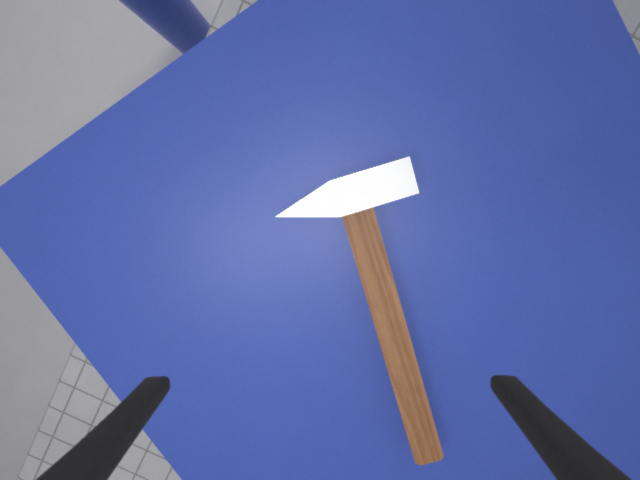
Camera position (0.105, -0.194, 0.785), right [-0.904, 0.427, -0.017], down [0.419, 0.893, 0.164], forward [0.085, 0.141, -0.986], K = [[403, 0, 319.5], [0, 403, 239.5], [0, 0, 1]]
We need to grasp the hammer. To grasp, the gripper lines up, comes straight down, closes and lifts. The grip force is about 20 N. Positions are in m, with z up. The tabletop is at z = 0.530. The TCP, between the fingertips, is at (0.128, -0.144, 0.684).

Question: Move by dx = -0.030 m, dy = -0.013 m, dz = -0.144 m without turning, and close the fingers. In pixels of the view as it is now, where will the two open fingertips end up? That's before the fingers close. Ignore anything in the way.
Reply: (293, 225) and (434, 224)

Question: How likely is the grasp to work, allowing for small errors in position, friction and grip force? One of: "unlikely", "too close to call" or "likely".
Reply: likely

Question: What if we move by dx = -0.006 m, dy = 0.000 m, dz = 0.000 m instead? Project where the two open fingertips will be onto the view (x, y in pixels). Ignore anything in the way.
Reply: (188, 375) and (510, 374)

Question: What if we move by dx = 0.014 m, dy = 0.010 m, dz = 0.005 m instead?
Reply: (136, 445) and (463, 445)

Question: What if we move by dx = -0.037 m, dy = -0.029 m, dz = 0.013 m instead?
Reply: (230, 238) and (625, 234)

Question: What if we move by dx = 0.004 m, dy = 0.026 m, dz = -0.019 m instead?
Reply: (220, 423) and (485, 423)

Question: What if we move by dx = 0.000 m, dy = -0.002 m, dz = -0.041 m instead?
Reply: (210, 322) and (444, 321)

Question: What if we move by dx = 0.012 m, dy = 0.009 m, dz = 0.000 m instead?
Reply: (147, 426) and (461, 426)

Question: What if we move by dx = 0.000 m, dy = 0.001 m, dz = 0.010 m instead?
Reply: (156, 405) and (507, 404)
